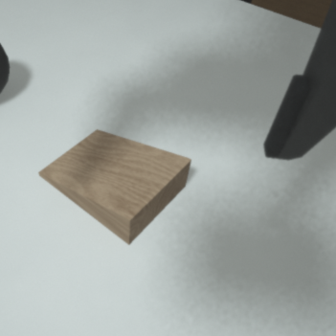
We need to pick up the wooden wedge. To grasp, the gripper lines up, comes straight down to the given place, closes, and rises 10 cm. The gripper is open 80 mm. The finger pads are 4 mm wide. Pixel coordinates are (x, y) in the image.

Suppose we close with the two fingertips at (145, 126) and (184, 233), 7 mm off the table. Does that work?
No.
